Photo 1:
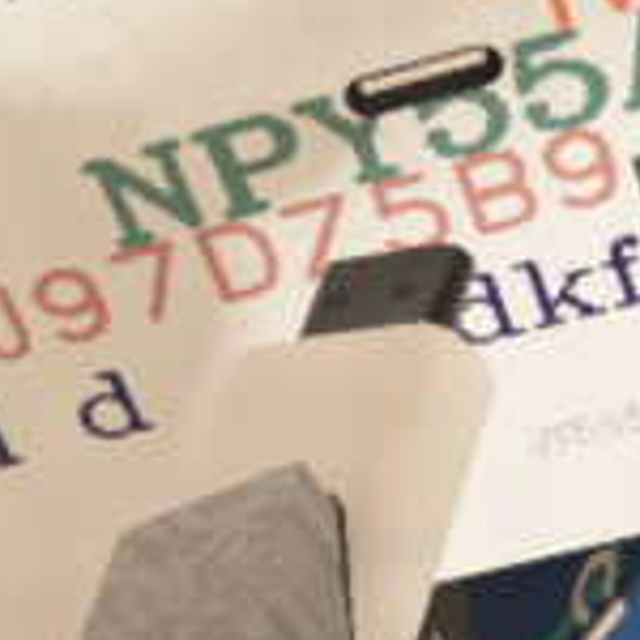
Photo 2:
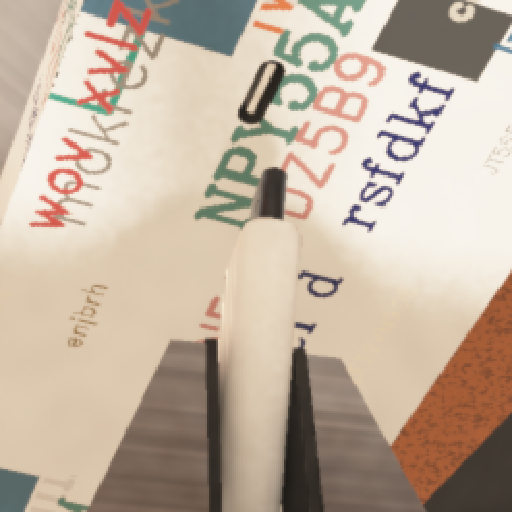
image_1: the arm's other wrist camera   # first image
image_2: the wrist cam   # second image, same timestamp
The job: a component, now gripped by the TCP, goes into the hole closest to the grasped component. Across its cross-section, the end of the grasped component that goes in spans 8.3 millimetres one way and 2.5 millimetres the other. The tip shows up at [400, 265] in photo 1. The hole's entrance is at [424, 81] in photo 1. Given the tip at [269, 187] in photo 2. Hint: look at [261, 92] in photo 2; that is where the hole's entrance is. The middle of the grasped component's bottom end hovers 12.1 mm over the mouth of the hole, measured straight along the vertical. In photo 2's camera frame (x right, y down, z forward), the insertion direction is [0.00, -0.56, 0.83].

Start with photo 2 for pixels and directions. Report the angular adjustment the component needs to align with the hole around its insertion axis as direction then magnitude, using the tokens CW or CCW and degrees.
CW 10

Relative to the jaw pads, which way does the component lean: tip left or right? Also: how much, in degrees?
4 deg right

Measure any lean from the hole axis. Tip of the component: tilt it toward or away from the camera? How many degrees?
Away, 18°

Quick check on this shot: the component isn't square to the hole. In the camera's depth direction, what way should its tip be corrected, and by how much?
Away from the camera, 18°

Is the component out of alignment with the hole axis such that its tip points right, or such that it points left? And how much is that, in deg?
9 deg right

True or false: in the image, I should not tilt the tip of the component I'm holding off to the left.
False

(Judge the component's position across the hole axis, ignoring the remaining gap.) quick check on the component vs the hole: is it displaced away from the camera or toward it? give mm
away from the camera, 3 mm

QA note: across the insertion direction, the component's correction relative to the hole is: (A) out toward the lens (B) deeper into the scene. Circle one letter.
A

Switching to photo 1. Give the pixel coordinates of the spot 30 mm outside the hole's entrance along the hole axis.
[481, 513]

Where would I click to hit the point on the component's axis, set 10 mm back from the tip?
[342, 421]

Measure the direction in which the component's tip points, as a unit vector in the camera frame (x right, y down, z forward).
[0.33, -0.61, 0.72]

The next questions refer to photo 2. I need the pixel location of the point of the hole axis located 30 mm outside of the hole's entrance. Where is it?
[278, 298]

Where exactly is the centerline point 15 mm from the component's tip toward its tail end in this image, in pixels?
[255, 328]

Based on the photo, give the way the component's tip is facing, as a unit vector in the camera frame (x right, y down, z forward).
[0.12, -0.79, 0.60]

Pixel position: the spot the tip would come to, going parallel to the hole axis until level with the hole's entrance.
[263, 114]

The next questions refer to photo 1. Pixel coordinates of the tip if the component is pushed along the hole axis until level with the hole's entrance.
[384, 111]

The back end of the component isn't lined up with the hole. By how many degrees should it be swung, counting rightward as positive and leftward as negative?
+20°

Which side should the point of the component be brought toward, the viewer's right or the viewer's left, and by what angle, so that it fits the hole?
The viewer's left, 20°
